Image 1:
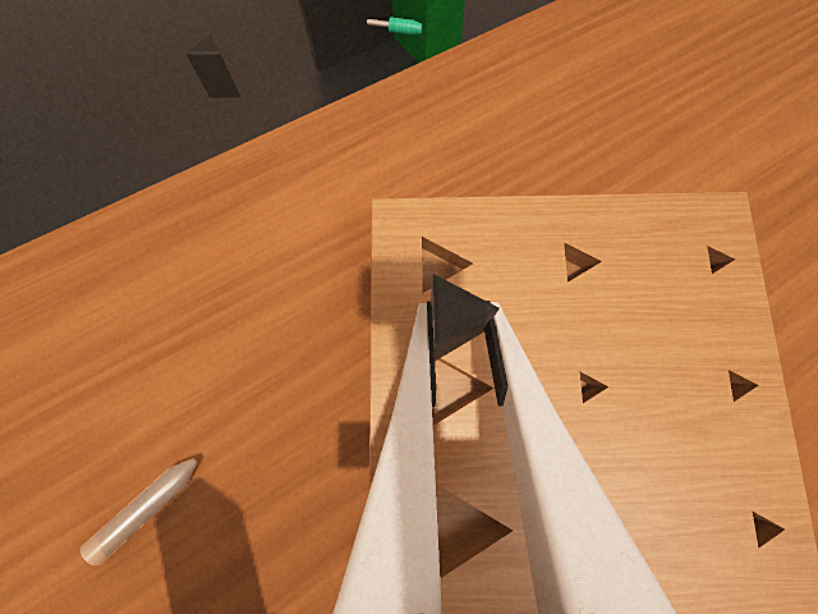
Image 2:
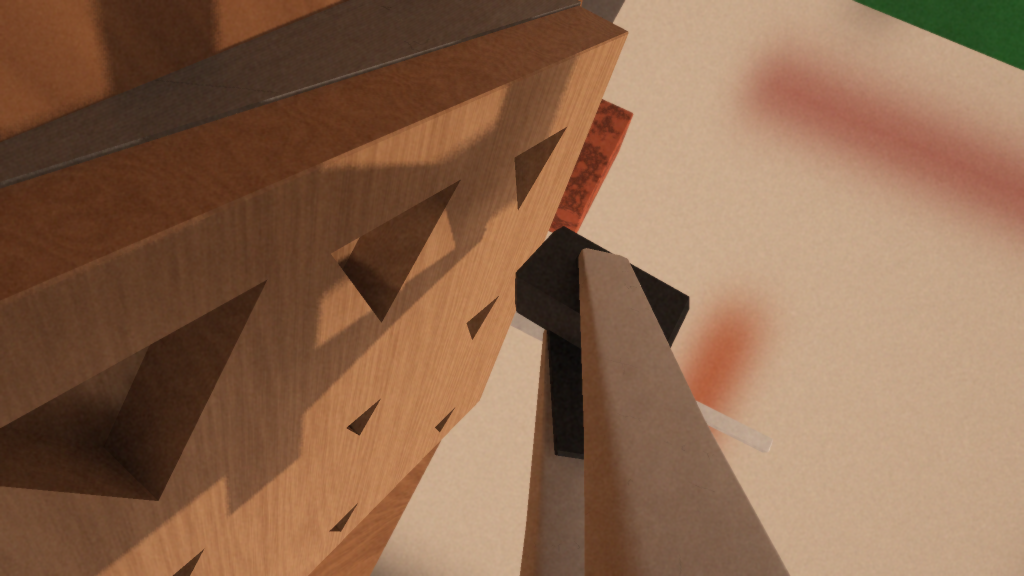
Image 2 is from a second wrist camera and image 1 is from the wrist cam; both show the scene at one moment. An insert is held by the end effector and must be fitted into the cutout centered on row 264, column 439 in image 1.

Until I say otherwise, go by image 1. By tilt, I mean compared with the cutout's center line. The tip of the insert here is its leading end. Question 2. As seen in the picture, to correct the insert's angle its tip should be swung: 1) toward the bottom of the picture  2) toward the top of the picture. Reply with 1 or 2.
2

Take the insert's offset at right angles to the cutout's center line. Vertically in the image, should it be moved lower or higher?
Higher

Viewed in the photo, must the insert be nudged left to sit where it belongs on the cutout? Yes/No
Yes

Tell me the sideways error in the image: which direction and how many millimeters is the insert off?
Right, 1.5 mm
